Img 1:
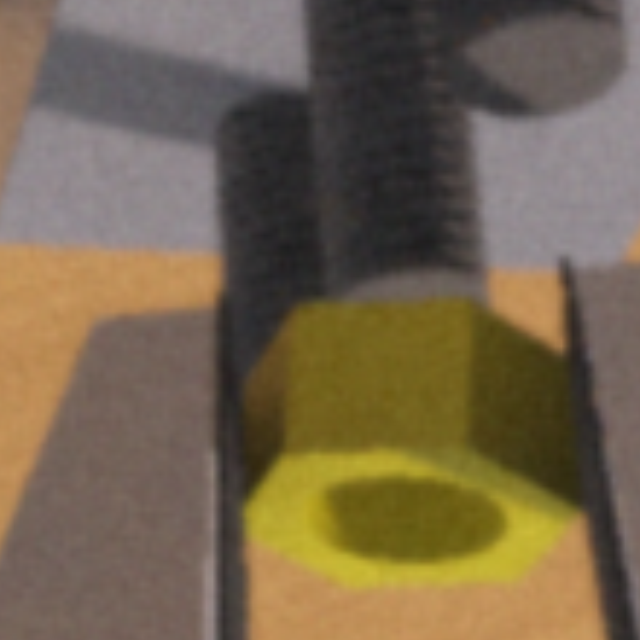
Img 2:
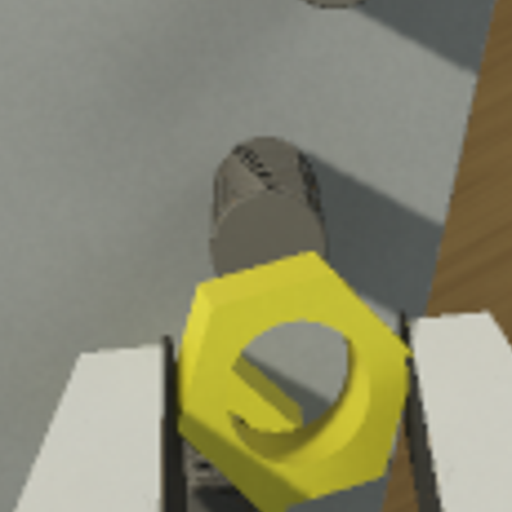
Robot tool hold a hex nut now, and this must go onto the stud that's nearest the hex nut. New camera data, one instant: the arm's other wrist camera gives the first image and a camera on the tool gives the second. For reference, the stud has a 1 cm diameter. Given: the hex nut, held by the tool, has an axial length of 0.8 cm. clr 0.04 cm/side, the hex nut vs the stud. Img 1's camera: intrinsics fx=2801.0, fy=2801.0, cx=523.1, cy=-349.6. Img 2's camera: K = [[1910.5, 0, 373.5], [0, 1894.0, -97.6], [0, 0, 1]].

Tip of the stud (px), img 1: (409, 313)
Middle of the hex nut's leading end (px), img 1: (414, 369)
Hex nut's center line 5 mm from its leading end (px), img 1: (408, 457)
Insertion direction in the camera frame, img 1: [-0.11, -0.74, 0.66]
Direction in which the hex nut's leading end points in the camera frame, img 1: [0.03, -0.75, 0.66]
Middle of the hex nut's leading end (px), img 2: (280, 363)
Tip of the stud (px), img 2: (269, 249)
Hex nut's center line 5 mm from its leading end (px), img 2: (290, 380)
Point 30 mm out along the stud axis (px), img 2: (275, 346)
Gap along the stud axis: 7.4 mm
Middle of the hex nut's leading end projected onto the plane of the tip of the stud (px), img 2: (278, 338)
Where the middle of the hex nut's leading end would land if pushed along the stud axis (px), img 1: (402, 247)

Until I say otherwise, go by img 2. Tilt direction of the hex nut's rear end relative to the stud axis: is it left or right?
Right

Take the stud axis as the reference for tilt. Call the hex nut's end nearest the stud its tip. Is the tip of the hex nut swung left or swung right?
It's swung left.

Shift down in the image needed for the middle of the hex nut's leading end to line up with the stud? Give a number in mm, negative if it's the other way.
-7.5

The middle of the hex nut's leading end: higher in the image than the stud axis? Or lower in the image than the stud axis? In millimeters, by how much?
7.5 mm lower

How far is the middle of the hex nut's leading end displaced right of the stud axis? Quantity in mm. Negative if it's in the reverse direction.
0.8

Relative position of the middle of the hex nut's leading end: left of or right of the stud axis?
Right

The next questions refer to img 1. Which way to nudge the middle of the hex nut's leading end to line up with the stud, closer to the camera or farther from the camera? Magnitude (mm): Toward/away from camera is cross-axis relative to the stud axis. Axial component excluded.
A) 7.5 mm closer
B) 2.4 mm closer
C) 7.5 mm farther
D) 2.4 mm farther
C

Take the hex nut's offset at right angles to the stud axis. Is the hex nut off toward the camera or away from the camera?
toward the camera
